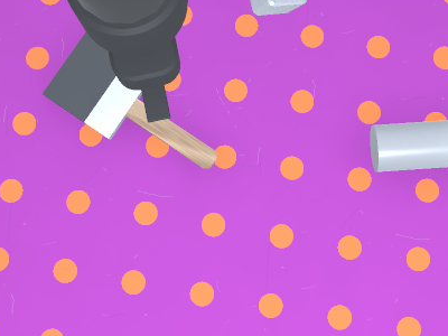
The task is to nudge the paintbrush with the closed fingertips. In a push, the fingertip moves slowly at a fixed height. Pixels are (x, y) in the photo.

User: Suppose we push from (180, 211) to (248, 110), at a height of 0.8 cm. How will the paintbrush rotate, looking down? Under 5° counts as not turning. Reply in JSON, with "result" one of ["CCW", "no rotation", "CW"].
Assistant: {"result": "CCW"}
